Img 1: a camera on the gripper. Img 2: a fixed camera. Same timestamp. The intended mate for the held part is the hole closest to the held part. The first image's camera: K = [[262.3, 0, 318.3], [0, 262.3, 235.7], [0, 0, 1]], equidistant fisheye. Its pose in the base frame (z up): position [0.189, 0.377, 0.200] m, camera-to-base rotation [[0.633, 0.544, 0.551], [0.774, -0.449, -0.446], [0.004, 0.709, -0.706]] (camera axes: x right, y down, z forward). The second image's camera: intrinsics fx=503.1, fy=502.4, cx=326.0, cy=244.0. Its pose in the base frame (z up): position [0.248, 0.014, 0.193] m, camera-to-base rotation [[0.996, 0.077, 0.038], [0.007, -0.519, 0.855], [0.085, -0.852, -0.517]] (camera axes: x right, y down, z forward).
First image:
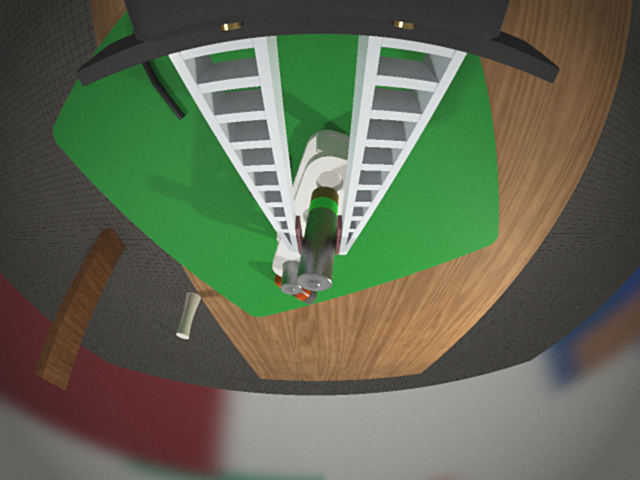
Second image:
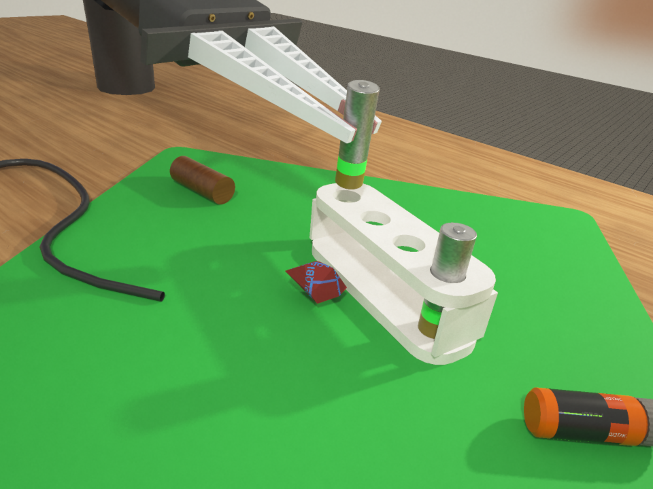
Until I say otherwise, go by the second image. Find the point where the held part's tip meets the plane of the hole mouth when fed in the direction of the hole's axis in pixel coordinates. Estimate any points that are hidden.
x=346, y=199

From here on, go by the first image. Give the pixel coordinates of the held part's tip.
x=325, y=196

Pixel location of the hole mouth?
x=329, y=182

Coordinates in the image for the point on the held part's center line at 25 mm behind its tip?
x=321, y=224

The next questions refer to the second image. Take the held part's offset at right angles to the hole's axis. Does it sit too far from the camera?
No.

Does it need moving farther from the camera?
Yes.

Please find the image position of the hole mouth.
x=346, y=196

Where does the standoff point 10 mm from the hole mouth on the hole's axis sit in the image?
x=348, y=182

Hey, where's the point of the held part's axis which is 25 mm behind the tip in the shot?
x=354, y=148

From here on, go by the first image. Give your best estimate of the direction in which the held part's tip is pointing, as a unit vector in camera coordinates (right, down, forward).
[0.10, -0.78, 0.62]

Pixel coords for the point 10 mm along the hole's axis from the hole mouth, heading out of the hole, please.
x=330, y=191

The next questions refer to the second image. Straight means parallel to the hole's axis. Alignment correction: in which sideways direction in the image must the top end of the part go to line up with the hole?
Left

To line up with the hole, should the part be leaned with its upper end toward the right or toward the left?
Its upper end should be leaned toward the left.

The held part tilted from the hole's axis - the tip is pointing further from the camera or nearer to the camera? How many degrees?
9° further

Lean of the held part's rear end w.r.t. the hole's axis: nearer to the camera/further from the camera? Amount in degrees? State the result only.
9° nearer

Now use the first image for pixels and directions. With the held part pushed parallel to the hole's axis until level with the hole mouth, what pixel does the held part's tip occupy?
x=324, y=185

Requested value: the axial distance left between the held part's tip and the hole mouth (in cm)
1.23

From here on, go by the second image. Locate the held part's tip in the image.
x=348, y=182

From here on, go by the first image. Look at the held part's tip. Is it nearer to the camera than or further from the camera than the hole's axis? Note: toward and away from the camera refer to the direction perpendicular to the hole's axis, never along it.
Further

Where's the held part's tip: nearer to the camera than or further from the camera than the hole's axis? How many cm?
0.25 cm further
